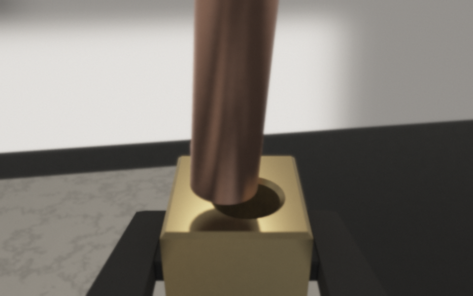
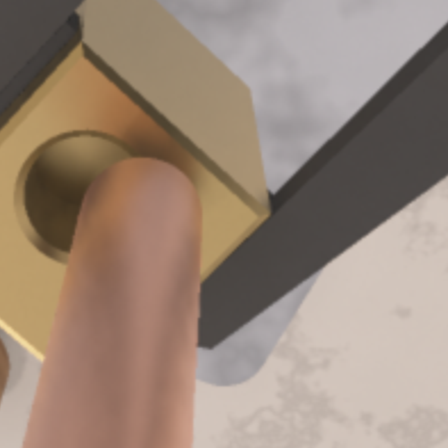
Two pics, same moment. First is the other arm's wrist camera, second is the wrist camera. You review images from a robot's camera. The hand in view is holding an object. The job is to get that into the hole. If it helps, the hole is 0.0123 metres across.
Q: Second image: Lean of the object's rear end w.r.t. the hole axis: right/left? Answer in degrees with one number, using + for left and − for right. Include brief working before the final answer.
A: Tip at [141, 218]
50 mm back along its center line: [115, 398]
If it were straight, that would be at [140, 438]
The difference has a component of 27.4 px left
At about 13.32 px/mm, that's 27.4 / 13.32 = 2.1 mm
Its rear end leans asin(2.1 / 50) = 2° that way, so its tip points right
Answer: 2

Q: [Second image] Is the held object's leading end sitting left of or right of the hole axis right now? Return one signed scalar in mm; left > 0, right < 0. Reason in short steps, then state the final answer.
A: Tip at [141, 218], hole at [84, 199]
Gap along the axis ≈ 5.0 mm
Pushed straight in, it lands at [141, 201]
Its miss has a component of 56.9 px right
Scale that way ≈ 10.1 px/mm
Offset = 56.9 / 10.1 = 5.6 mm
Answer: -5.6

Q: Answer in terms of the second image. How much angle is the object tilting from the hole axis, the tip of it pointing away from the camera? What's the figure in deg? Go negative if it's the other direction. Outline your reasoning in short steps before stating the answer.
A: Tip at [141, 218]
50 mm back along its center line: [115, 398]
If it were straight, that would be at [140, 438]
The difference has a component of 37.7 px towards the camera
At about 12.19 px/mm, that's 37.7 / 12.19 = 3.1 mm
Its rear end leans asin(3.1 / 50) = 4° that way, so its tip points away from the camera
Answer: 4
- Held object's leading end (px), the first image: [223, 184]
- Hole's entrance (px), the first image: [247, 196]
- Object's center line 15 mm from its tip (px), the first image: [229, 105]
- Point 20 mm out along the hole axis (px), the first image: [248, 95]
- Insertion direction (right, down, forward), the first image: [0.00, 0.88, 0.47]
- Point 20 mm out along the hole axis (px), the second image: [79, 271]
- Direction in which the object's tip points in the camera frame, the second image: [0.10, -0.42, 0.90]
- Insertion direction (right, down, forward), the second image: [0.06, -0.47, 0.88]
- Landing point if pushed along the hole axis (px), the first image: [224, 207]
